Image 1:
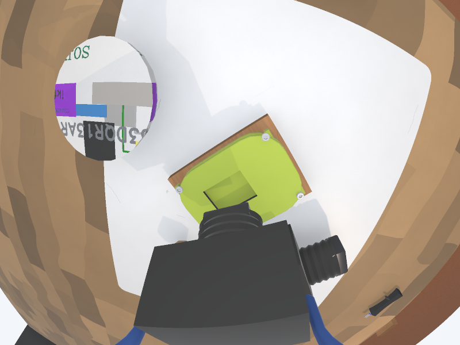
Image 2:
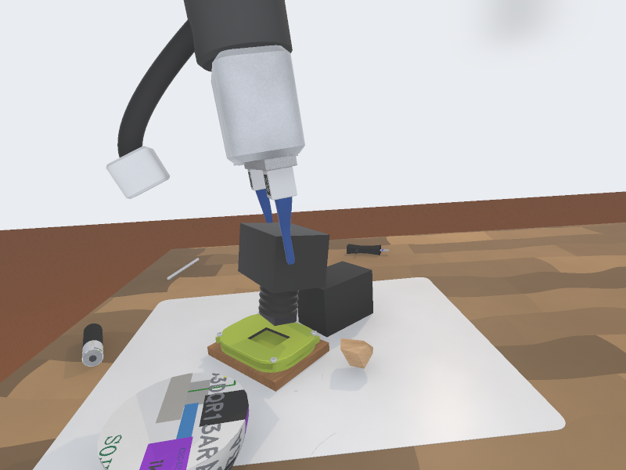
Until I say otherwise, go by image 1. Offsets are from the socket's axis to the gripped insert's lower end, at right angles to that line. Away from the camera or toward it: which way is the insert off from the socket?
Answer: away
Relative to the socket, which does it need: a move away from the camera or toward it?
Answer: toward
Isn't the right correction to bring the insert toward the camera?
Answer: Yes
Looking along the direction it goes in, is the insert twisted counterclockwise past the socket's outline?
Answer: No.
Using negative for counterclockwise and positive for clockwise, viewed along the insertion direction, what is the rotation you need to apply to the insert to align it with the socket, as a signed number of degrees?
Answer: -16°
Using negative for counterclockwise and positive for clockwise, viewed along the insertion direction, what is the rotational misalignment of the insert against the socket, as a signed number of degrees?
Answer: +16°
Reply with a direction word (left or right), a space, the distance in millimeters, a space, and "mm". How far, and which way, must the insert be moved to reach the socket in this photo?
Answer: left 2 mm
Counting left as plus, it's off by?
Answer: -2 mm
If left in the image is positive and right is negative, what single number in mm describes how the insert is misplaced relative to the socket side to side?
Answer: -2 mm
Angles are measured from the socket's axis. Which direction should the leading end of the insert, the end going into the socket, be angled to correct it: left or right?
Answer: right
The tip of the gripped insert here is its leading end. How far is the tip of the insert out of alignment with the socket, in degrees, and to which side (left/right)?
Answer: 5 degrees, left
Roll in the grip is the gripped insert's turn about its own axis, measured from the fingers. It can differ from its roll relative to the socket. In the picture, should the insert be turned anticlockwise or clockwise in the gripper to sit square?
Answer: clockwise
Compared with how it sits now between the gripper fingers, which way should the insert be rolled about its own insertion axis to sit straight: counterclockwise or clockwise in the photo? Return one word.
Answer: clockwise
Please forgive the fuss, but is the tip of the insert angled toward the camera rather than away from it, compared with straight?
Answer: Yes
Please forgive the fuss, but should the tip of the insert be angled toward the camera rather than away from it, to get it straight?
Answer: No
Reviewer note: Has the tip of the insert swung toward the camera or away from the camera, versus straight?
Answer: The tip has swung 9° toward the camera.
